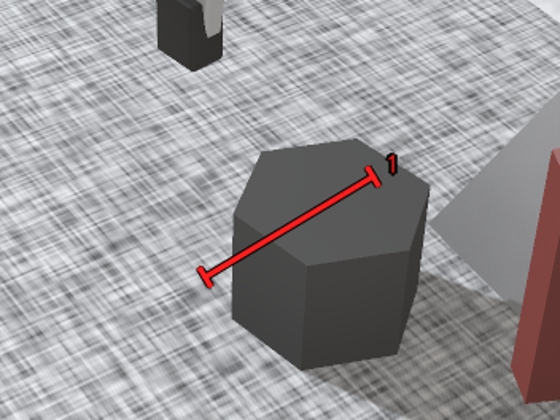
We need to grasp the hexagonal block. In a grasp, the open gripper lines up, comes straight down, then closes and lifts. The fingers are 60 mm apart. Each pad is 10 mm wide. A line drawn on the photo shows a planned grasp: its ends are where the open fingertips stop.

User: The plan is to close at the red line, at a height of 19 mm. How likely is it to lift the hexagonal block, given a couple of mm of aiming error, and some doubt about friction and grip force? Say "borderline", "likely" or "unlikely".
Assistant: likely
